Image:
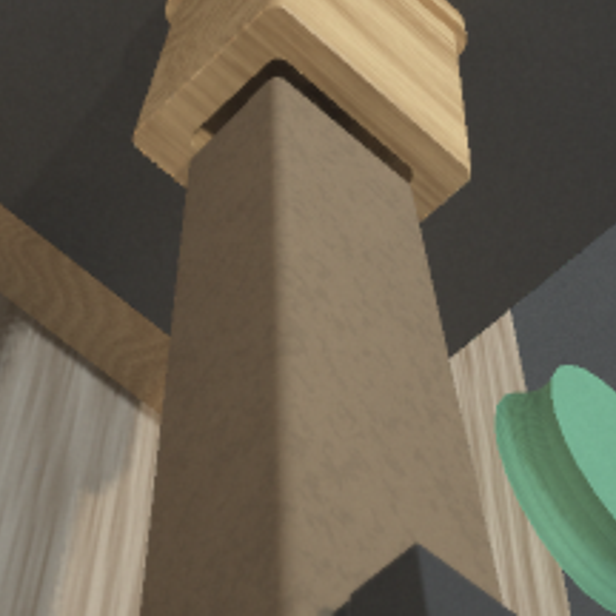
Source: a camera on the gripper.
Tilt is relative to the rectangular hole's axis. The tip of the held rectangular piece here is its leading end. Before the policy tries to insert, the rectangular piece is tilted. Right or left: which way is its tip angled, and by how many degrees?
Left, 5 degrees
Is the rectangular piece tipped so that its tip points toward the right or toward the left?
Its tip points toward the left.
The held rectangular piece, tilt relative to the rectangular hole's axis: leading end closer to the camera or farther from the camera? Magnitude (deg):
Farther, 5 degrees
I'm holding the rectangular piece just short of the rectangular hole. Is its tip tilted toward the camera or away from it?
Away from the camera.
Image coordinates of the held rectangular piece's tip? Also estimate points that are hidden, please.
[301, 175]
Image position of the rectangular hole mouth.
[302, 157]
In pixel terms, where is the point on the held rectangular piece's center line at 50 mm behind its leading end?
[314, 403]
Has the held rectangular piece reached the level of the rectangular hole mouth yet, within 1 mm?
No
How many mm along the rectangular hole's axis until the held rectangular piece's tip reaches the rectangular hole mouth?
4.6 mm
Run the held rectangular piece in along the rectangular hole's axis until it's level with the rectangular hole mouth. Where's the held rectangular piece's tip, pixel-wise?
[302, 158]
